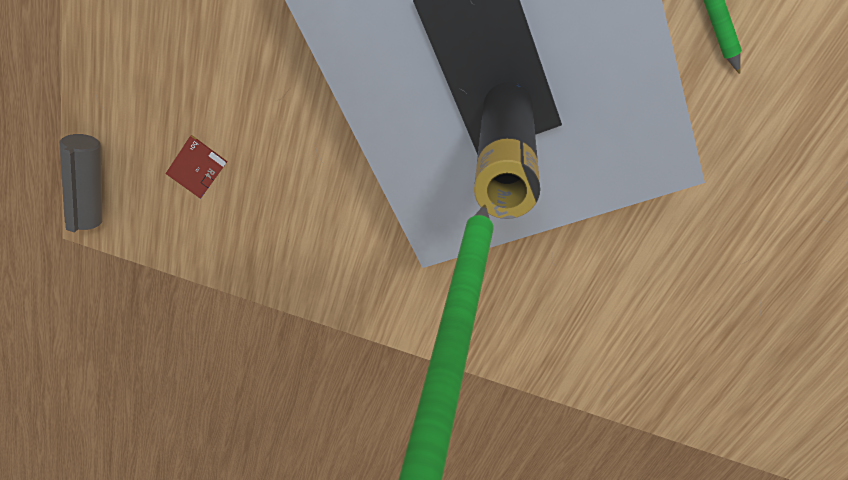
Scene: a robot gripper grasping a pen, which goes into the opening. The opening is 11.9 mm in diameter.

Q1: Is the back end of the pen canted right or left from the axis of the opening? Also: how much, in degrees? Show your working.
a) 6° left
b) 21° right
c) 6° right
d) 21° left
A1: Leading end at (484, 205)
50 mm back along its center line: (456, 326)
If it were straight, that would be at (477, 308)
The difference has a component of 20.6 px left
At about 4.33 px/mm, that's 20.6 / 4.33 = 4.8 mm
Its back end leans asin(4.8 / 50) = 6° that way, so its leading end points right
So: a

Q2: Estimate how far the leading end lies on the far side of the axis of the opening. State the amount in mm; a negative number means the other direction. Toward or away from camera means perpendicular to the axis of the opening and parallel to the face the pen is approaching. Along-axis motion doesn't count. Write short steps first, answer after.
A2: Leading end at (484, 205), opening at (506, 190)
Gap along the axis ≈ 3.3 mm
Pushed straight in, it lands at (485, 200)
Its miss has a component of 10.5 px away from the camera
Scale that way ≈ 2.97 px/mm
Offset = 10.5 / 2.97 = 3.5 mm
So: 3.5

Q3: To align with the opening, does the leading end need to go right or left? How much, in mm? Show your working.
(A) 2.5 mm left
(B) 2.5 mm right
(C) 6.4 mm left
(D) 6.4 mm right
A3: Leading end at (484, 205), opening at (506, 190)
Gap along the axis ≈ 3.3 mm
Pushed straight in, it lands at (485, 200)
Its miss has a component of 21.4 px left
Scale that way ≈ 3.35 px/mm
Offset = 21.4 / 3.35 = 6.4 mm
So: D

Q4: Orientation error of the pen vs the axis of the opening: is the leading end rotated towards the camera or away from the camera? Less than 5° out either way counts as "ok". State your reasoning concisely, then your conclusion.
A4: Leading end at (484, 205)
50 mm back along its center line: (456, 326)
If it were straight, that would be at (477, 308)
The difference has a component of 20.8 px away from the camera
At about 3.4 px/mm, that's 20.8 / 3.4 = 6.1 mm
Its back end leans asin(6.1 / 50) = 7° that way, so its leading end points towards the camera
So: towards
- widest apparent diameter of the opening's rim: 40 px
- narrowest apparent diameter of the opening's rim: 35 px
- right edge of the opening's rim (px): (527, 191)
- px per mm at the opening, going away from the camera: 3.0
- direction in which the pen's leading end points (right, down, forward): [0.21, -0.61, 0.76]
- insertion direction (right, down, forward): [0.12, -0.52, 0.85]
